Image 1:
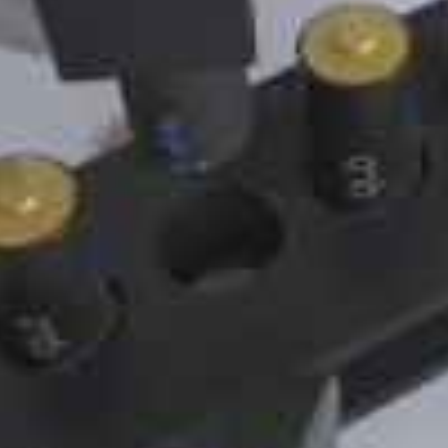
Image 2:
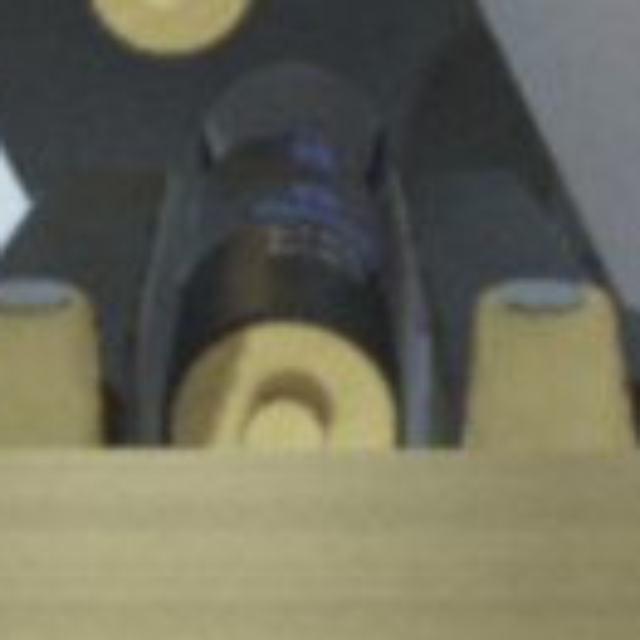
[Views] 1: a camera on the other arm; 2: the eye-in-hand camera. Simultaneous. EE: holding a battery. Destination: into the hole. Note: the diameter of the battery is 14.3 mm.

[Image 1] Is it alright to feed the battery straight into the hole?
Yes. It's lined up and straight, so push it straight in.
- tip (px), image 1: [193, 126]
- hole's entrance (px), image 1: [217, 237]
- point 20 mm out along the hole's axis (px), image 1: [195, 135]
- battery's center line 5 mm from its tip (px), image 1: [186, 97]
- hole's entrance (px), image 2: [293, 156]
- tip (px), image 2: [283, 219]
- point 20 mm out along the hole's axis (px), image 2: [294, 210]
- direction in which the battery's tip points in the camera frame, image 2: [0.00, -0.16, 0.99]
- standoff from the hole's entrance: 22.6 mm
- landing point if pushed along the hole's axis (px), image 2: [283, 157]
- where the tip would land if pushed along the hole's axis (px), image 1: [218, 242]
